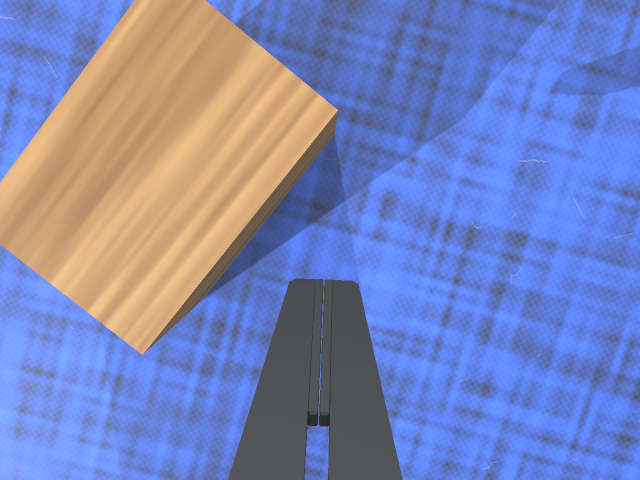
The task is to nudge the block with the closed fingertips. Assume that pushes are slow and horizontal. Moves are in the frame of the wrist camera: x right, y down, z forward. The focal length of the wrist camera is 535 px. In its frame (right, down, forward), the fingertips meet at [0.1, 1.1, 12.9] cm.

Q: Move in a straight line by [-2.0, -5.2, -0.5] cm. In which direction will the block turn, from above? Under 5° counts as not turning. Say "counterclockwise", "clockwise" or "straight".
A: counterclockwise
